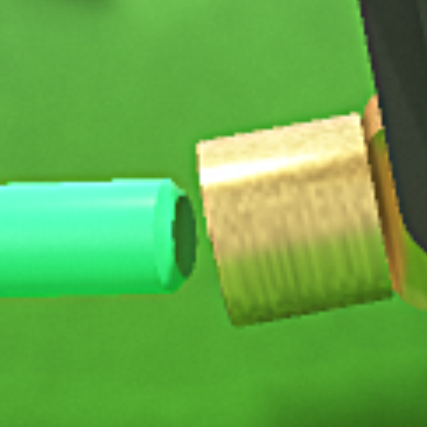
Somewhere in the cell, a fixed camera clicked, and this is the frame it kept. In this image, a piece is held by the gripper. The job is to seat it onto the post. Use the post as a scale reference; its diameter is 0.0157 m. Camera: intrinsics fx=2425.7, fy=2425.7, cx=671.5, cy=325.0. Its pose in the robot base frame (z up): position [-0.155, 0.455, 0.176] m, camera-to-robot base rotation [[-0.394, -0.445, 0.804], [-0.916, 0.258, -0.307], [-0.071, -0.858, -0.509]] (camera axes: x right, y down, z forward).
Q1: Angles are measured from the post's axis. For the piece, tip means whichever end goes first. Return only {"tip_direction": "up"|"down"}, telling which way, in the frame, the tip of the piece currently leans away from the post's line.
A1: {"tip_direction": "down"}

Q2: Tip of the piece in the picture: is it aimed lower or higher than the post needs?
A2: lower

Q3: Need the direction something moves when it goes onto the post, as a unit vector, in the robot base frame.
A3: [0.46, 0.89, 0.00]

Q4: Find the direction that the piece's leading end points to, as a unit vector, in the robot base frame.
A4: [0.22, 0.98, -0.04]

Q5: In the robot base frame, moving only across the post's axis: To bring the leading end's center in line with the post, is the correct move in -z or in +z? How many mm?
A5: 0 mm

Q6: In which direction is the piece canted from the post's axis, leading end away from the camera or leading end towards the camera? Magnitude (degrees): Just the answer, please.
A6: 12 degrees towards

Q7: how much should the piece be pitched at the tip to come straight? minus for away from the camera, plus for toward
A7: -12°

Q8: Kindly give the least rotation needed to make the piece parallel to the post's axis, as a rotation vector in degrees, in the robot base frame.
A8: [2, -1, -15]

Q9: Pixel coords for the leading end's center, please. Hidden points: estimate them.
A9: x=216, y=235

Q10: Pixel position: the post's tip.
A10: x=184, y=235

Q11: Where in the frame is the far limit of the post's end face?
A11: x=196, y=235

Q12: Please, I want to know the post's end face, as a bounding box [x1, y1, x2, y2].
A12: [172, 193, 196, 277]

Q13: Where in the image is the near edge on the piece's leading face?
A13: x=208, y=232

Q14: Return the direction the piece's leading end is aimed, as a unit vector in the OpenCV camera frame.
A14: [-0.98, 0.19, -0.10]

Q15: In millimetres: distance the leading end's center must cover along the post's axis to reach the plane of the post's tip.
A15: 4 mm

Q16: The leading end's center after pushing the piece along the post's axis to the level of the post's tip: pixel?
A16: x=184, y=236
